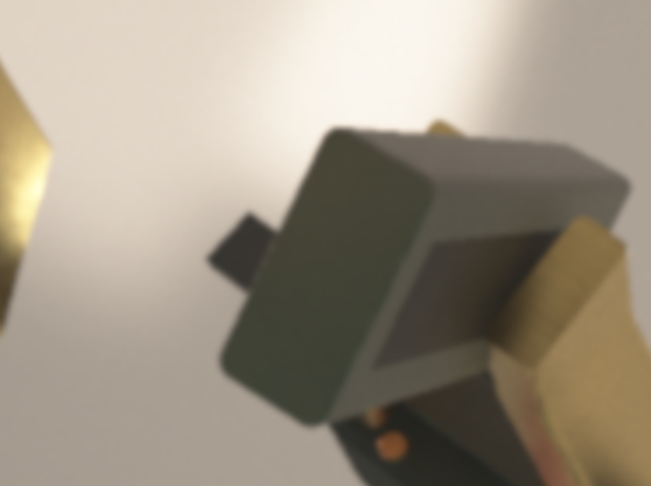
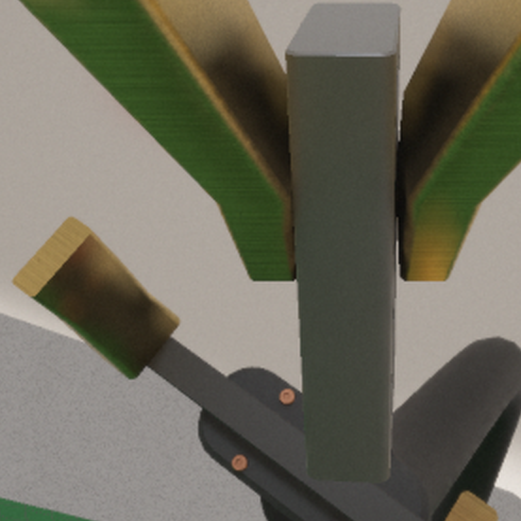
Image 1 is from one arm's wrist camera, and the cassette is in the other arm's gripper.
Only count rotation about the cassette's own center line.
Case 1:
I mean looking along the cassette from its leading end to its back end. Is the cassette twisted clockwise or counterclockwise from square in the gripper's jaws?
counterclockwise
